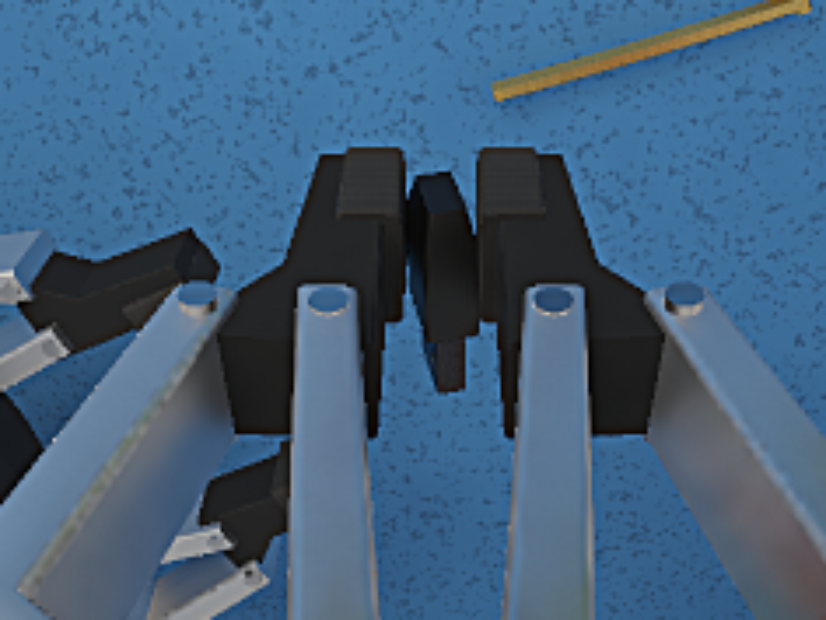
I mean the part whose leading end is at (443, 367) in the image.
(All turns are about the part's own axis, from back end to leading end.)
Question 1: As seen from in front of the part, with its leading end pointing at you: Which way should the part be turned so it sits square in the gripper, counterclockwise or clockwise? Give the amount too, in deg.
13 deg counterclockwise

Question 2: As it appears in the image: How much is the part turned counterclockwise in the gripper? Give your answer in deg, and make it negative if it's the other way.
13

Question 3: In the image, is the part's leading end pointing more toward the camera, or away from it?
away

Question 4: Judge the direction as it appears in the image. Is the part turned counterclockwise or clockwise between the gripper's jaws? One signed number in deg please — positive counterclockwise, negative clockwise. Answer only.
13

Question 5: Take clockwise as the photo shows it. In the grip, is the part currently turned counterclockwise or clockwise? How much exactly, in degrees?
13 deg counterclockwise
